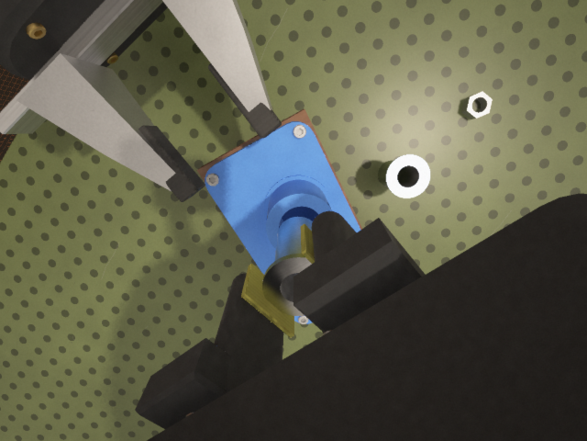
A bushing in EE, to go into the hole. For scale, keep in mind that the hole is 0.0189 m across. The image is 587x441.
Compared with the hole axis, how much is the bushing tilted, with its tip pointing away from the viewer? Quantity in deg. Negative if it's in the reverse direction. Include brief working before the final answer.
Tip at (298, 235)
20 mm back along its center line: (298, 263)
If it were straight, that would be at (301, 258)
The difference has a component of 4.4 px away from the viewer
At about 2.55 px/mm, that's 4.4 / 2.55 = 1.7 mm
Its back end leans asin(1.7 / 20) = 5° that way, so its tip points toward the viewer
=> -5
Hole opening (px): (301, 227)
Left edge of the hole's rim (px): (279, 230)
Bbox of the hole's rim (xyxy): [279, 206, 322, 247]
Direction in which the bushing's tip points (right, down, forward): [0.01, -0.45, 0.89]
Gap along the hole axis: 6.9 mm
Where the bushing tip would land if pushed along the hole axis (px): (297, 228)
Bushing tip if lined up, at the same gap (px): (302, 233)
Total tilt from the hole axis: 6°
